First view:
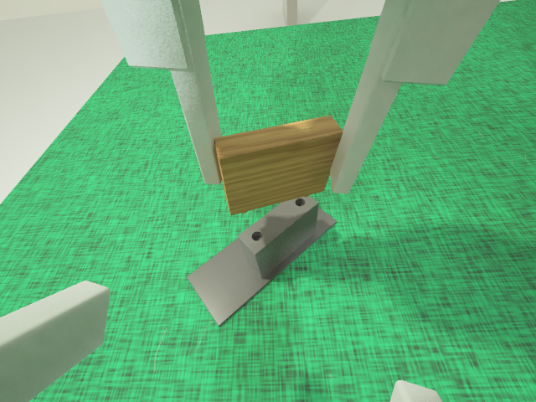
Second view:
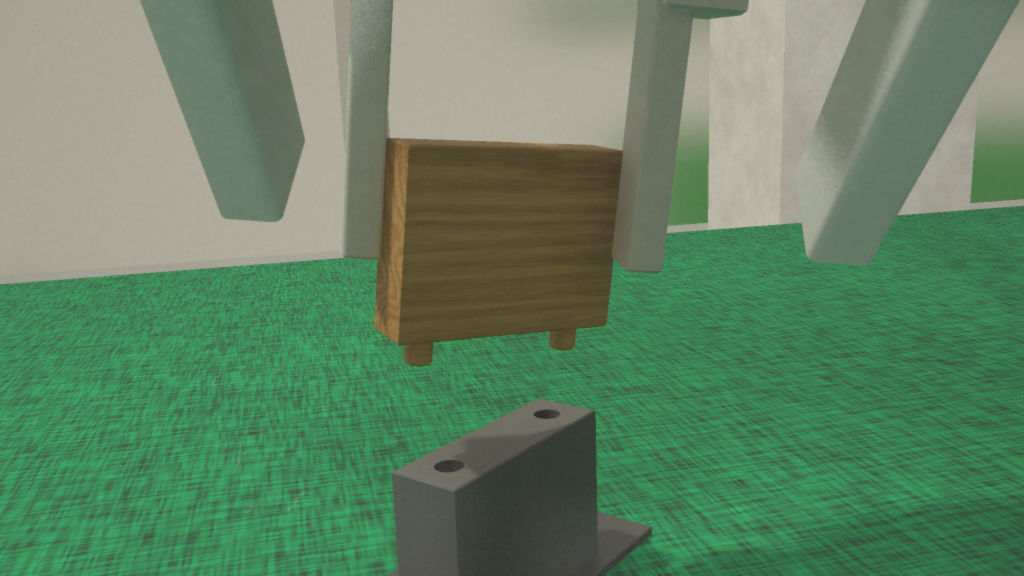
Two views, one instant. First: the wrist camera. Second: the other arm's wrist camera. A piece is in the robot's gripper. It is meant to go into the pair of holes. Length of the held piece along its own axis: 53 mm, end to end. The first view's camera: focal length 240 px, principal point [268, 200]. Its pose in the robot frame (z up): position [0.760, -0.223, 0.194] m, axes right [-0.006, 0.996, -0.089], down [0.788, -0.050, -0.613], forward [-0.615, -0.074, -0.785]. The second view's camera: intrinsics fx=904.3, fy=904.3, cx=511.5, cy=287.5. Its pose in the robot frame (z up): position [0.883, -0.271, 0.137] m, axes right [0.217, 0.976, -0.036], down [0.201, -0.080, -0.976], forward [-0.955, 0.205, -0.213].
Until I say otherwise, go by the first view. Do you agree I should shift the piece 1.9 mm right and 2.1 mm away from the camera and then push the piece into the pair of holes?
No. Swing the piece's upper end 6.1 deg left and 3.1 deg away from the camera, pivoting on its bottom. Turn it 22.2 deg counterclockwise, as seen from its upper end. Then make that move, and push it straight in.

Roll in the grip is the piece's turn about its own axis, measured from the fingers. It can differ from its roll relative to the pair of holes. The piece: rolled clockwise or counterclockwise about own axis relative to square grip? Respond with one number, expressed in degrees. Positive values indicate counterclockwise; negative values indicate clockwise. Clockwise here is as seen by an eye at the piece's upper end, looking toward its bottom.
22.9
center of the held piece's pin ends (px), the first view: [275, 201]
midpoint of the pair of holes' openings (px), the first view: [279, 218]
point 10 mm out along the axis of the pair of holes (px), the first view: [278, 210]
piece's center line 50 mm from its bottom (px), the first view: [279, 140]
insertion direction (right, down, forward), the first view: [0.09, 0.61, 0.78]
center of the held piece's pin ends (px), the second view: [493, 354]
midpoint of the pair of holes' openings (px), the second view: [501, 438]
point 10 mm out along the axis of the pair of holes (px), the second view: [500, 402]
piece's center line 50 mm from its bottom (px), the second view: [508, 158]
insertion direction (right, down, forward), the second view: [0.04, 0.98, 0.21]
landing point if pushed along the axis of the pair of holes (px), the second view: [496, 442]
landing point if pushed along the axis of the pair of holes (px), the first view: [277, 221]

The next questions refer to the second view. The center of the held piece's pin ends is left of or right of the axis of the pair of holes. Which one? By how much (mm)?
left, 1.3 mm

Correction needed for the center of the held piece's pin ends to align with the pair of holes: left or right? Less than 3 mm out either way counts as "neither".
neither
